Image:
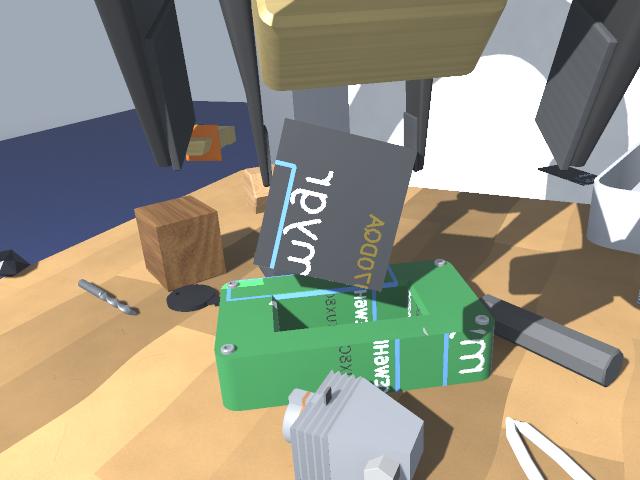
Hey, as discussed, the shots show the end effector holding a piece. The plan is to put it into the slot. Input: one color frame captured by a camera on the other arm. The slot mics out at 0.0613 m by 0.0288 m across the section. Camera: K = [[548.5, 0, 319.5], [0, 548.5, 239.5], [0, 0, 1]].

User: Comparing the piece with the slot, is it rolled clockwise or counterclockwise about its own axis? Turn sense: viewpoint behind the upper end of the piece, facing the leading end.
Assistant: clockwise
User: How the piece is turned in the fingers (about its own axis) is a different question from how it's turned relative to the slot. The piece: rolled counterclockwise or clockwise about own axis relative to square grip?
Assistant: clockwise
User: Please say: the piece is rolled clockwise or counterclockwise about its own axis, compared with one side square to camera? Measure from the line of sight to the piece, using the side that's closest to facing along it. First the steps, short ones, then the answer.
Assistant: Across its leading end, its midline runs from [254, 258] to [376, 284]
Square to the camera, that would run from [255, 257] to [377, 286]
So it's rolled about 6° counterclockwise
=> counterclockwise
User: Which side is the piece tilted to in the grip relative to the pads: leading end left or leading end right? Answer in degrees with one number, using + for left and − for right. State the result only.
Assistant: 19
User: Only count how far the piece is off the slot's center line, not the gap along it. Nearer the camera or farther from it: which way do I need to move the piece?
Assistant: Nearer the camera.
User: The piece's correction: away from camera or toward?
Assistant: Toward the camera.
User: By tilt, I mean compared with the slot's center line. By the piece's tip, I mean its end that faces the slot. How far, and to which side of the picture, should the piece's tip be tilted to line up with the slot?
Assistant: 17° to the right
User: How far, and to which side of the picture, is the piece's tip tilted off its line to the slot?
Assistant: 17° to the left
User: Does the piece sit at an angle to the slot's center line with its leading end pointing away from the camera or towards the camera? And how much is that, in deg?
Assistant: towards, 14°
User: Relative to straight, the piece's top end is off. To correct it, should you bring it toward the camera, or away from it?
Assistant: toward
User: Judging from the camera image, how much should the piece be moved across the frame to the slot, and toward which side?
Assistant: 12.5 mm toward the right
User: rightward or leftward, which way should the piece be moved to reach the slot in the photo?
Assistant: rightward
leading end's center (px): [316, 272]
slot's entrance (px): [346, 303]
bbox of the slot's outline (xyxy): [276, 281, 423, 329]
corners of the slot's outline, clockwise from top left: [276, 295], [406, 281], [423, 312], [278, 329]
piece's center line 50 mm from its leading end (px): [342, 161]
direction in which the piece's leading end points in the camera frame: [-0.23, 0.96, 0.15]
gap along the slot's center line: 13.1 mm
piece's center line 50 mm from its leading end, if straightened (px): [308, 162]
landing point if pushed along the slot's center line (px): [318, 297]
